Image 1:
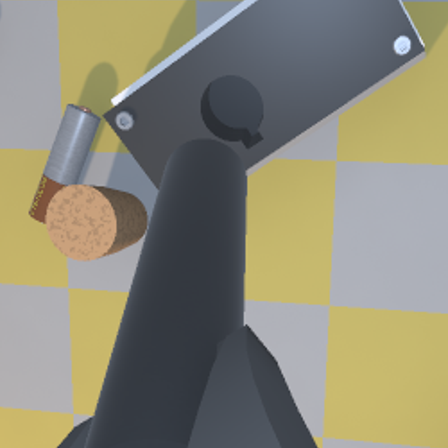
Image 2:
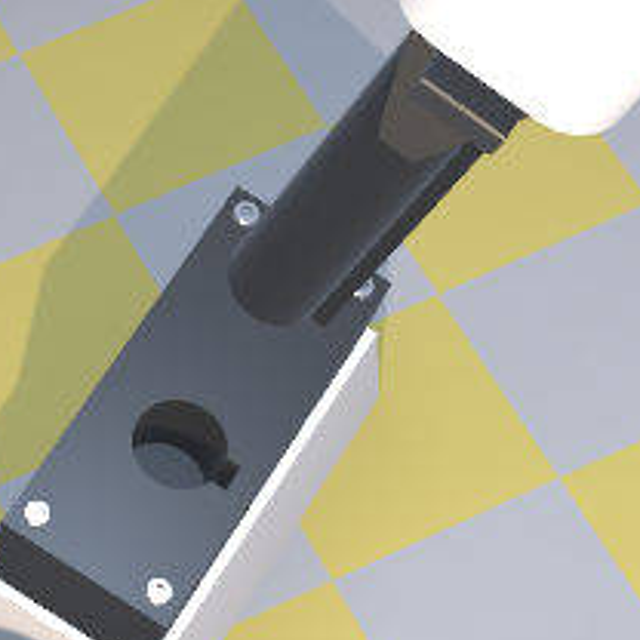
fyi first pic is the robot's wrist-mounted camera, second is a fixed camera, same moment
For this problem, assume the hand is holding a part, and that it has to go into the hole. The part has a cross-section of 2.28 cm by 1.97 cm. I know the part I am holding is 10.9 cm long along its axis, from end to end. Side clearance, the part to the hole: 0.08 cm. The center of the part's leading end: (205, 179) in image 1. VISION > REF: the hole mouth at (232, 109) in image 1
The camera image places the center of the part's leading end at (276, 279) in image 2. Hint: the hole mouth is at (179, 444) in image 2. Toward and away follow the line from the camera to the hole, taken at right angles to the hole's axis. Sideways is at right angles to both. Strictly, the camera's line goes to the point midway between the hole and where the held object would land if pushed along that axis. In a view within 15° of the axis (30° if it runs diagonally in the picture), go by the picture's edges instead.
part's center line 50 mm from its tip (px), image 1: (191, 275)
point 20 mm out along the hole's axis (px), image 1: (226, 119)
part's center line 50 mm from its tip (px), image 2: (364, 175)
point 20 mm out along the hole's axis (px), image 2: (198, 406)
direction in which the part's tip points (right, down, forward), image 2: [-0.30, 0.39, 0.87]
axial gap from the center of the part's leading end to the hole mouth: 84.2 mm
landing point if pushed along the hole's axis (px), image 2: (190, 452)
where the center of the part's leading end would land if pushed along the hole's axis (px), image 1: (236, 117)
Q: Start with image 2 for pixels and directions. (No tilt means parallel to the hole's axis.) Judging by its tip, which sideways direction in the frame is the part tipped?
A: Left
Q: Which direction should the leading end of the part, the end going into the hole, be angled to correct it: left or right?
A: right
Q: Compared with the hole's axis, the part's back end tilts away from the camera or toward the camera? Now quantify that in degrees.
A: toward, 1.1 deg
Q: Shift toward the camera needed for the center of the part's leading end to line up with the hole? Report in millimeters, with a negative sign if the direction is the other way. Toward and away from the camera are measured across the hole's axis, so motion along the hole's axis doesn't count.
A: -0.6
